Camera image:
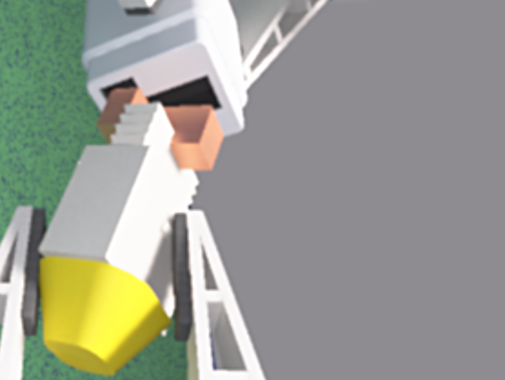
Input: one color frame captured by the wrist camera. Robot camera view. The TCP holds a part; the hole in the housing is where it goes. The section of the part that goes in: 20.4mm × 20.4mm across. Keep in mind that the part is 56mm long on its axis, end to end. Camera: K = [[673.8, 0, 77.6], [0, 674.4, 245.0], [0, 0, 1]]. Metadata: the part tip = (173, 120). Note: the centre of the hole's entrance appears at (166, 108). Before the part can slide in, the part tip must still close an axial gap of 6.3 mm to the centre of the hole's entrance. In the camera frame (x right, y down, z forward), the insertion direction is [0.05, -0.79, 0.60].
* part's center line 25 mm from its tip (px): (135, 216)
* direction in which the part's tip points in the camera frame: [0.36, -0.83, 0.42]
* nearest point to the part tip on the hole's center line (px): (167, 128)
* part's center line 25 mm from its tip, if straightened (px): (177, 210)
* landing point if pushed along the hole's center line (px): (172, 100)
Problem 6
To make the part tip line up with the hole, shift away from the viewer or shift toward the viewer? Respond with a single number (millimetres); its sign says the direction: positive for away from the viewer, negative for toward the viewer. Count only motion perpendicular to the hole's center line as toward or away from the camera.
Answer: 2.3
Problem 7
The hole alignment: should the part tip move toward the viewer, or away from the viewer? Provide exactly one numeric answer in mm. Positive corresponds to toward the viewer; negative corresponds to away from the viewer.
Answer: -2.3
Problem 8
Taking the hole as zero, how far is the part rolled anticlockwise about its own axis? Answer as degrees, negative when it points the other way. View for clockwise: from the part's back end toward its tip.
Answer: -2.6
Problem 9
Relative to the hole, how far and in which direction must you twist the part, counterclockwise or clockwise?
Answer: Twist it 2.6° counterclockwise.
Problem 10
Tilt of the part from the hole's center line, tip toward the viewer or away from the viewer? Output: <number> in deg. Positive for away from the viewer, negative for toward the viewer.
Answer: -7.5
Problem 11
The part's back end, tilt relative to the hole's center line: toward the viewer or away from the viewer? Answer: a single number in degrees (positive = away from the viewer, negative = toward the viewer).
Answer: 7.5
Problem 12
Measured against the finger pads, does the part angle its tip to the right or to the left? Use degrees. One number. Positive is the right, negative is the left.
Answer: 18.2
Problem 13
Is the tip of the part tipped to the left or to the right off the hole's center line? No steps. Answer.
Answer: right
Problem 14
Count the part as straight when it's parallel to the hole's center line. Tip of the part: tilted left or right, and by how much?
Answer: Right by 19.1°
